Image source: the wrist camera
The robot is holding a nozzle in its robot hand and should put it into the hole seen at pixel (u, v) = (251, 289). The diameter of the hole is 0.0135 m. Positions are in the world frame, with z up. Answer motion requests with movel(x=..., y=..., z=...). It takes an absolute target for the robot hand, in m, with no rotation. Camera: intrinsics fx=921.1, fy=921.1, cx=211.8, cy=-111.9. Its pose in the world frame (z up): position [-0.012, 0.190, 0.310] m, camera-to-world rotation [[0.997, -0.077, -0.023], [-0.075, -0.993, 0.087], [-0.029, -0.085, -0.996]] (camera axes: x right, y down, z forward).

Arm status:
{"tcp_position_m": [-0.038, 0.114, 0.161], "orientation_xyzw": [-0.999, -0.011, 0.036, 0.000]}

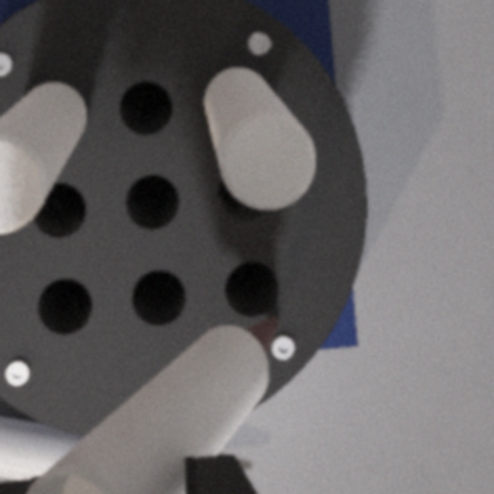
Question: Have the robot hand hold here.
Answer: movel(x=-0.038, y=0.114, z=0.161)
